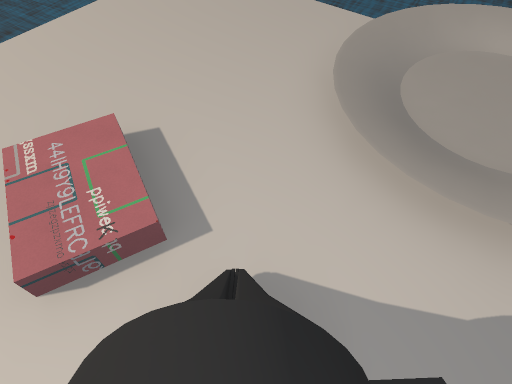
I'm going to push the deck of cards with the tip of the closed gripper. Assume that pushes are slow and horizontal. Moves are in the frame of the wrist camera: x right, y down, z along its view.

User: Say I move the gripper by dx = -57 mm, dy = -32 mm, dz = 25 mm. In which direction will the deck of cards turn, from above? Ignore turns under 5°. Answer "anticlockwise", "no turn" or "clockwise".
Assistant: anticlockwise

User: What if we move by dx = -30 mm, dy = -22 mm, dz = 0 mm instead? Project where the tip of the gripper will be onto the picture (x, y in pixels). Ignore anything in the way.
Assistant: (163, 228)
